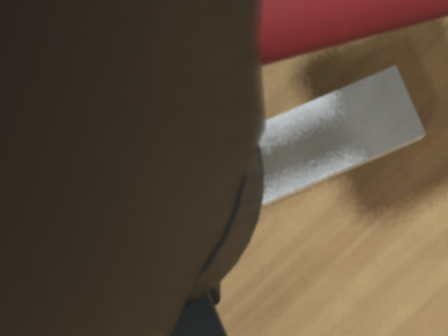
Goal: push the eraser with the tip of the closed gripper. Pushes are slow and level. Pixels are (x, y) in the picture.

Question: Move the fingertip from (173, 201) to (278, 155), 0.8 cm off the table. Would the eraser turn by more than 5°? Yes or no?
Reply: No
